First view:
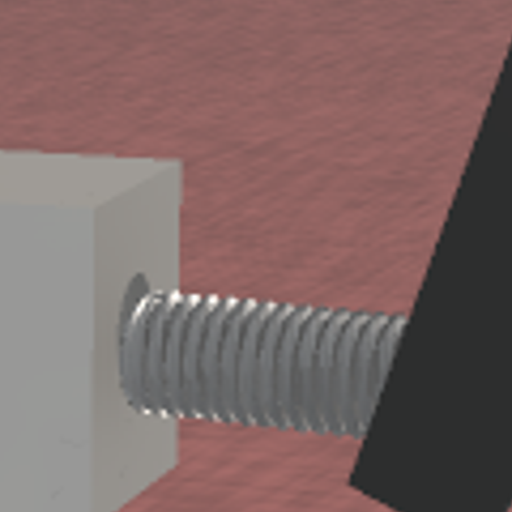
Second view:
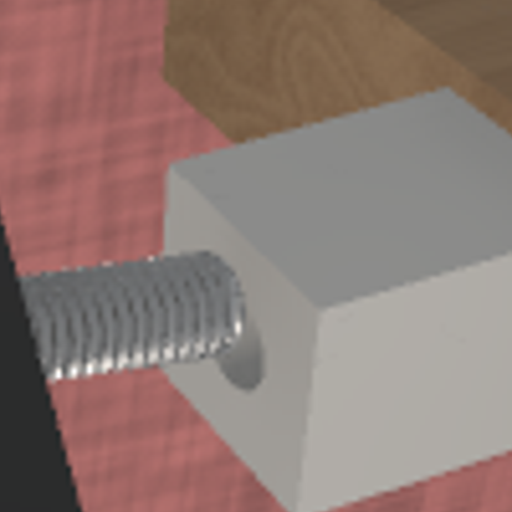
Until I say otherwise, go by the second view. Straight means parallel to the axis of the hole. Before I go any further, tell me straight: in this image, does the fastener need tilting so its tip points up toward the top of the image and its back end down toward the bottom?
Yes

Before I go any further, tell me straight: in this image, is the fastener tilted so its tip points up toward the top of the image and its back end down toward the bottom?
No

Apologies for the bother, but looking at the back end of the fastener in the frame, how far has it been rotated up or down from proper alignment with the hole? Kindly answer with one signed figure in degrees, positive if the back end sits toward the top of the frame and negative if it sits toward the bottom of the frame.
+7°

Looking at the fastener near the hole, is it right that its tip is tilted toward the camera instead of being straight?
No

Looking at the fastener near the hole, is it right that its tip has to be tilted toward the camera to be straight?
Yes

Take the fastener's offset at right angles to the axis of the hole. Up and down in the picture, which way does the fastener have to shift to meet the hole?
Down

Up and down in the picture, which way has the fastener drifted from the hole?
Up

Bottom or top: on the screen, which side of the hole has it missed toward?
top

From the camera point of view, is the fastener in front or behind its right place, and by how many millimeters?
In front, 2.6 mm
